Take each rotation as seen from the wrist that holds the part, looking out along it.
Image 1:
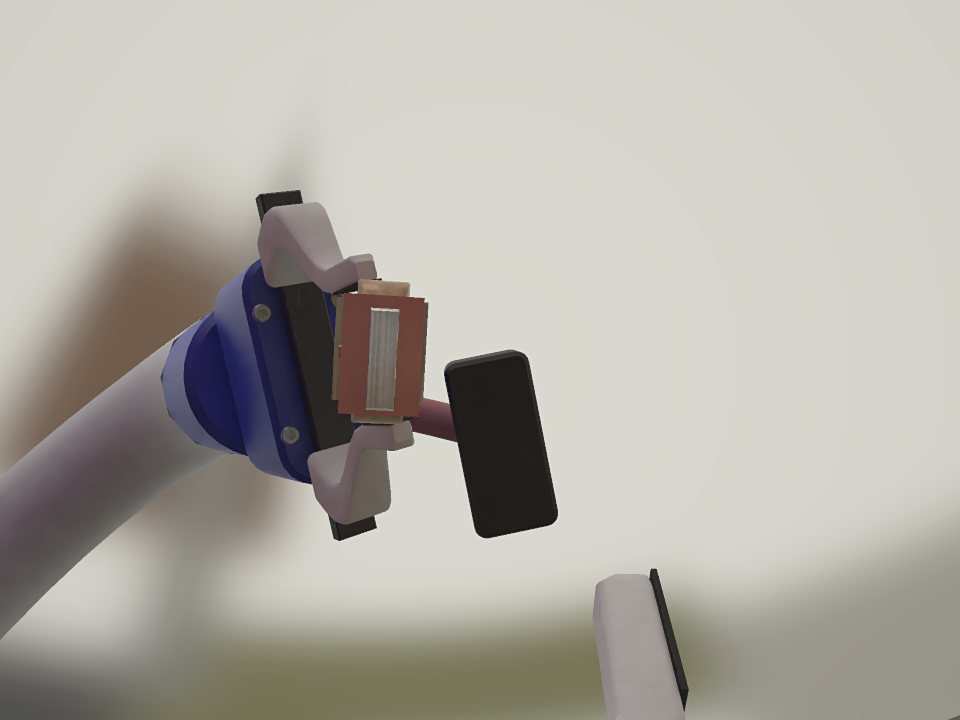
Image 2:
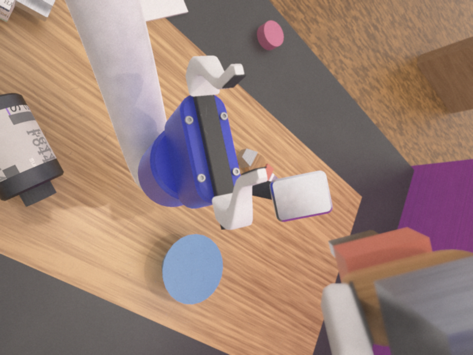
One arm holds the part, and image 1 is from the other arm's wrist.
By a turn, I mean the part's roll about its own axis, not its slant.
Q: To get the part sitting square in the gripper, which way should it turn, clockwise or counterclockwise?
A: Clockwise
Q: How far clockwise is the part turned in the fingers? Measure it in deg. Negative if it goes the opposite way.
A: -16
